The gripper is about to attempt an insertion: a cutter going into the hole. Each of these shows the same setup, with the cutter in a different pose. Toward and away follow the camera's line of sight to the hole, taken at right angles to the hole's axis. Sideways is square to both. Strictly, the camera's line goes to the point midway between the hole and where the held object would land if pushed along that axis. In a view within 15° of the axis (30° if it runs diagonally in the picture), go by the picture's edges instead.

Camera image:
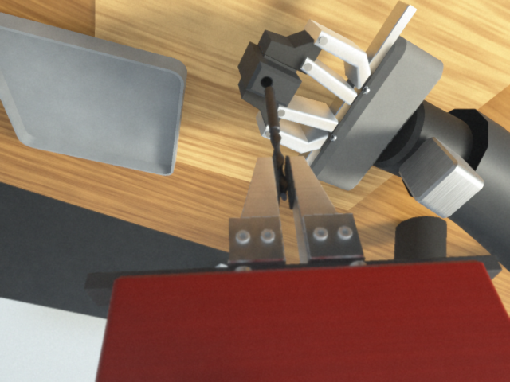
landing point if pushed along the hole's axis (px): (265, 83)

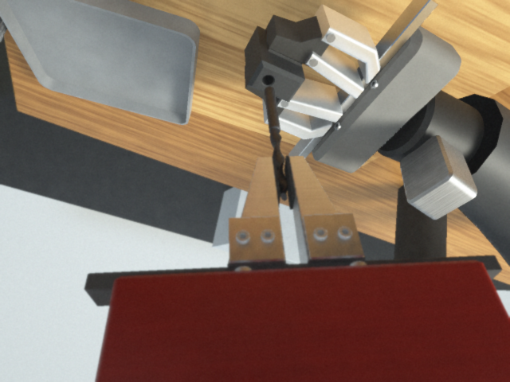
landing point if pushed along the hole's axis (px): (268, 80)

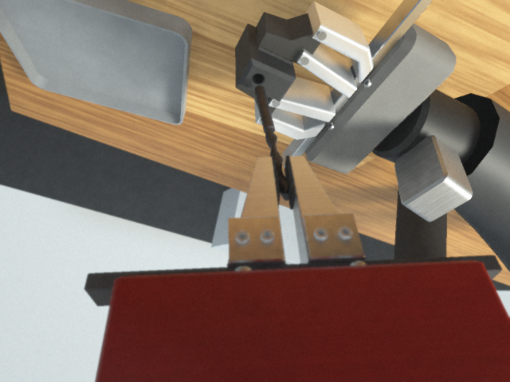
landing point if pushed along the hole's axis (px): (258, 83)

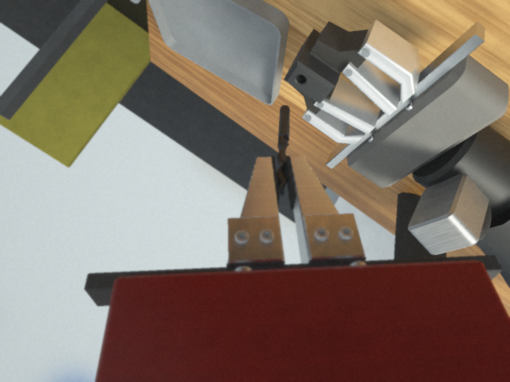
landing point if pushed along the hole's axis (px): (300, 76)

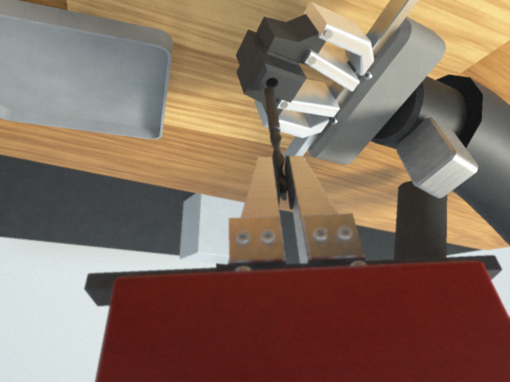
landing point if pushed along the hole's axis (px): (267, 85)

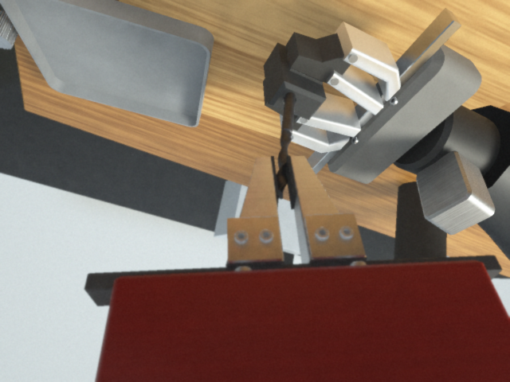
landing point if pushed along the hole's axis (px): (290, 95)

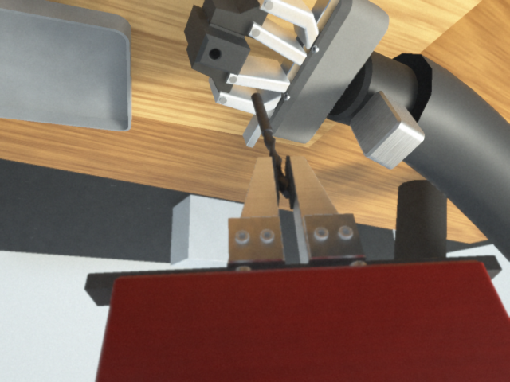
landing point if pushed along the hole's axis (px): (243, 71)
